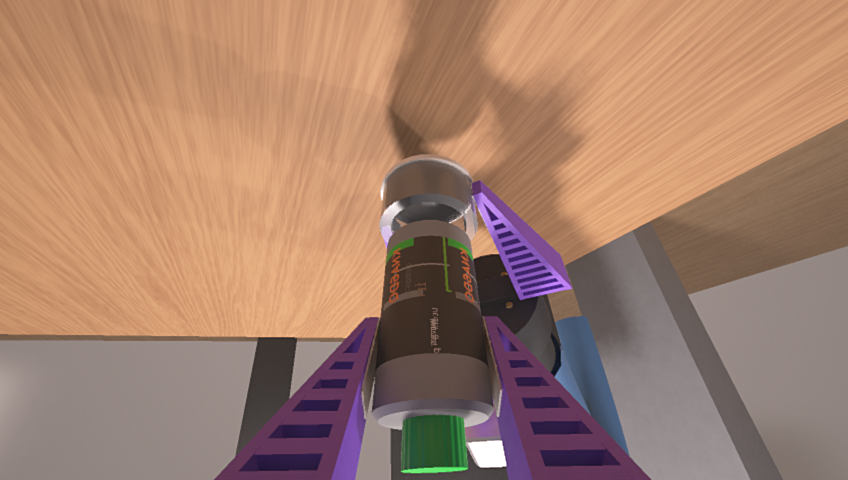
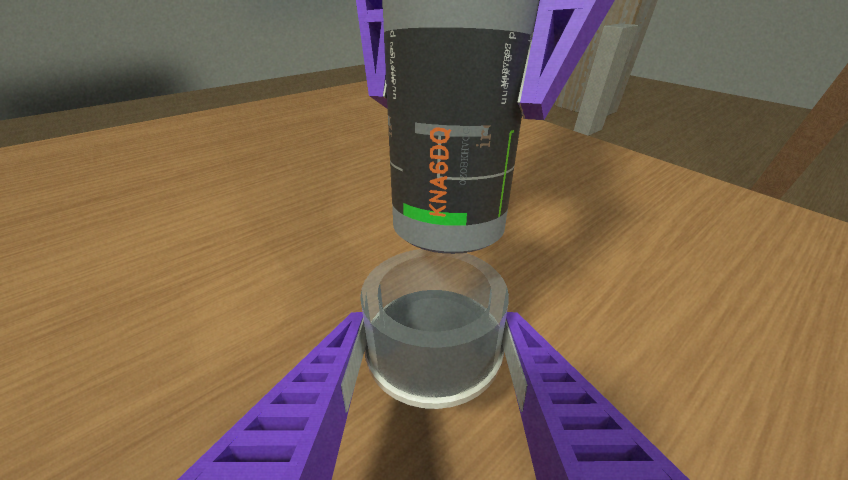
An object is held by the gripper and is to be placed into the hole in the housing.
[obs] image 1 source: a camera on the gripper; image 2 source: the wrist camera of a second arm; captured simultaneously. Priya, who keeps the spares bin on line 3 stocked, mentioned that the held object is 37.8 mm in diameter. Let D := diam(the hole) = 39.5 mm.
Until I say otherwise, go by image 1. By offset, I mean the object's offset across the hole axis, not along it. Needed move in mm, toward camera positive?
-11 mm
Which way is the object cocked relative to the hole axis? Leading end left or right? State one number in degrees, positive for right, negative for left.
0
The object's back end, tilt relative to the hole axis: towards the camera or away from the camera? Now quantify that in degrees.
2° towards
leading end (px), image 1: x=429, y=245
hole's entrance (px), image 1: x=428, y=229
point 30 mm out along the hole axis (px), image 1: x=430, y=279
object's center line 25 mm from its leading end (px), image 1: x=430, y=293
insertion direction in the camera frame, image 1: [-0.03, -0.78, 0.62]
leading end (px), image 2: x=448, y=227
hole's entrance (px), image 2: x=434, y=287
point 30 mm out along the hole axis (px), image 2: x=435, y=210
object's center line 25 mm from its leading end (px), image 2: x=452, y=155
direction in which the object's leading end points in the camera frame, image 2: [-0.03, 0.88, 0.48]
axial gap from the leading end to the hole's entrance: 19 mm
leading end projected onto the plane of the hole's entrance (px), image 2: x=447, y=270
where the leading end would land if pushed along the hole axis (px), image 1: x=428, y=215
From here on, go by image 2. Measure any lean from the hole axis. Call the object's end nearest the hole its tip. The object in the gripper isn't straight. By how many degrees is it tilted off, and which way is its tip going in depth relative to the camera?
2°, tip toward the camera
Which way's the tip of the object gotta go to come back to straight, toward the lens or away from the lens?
Away
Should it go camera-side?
Yes.
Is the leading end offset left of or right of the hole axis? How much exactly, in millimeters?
4 mm right
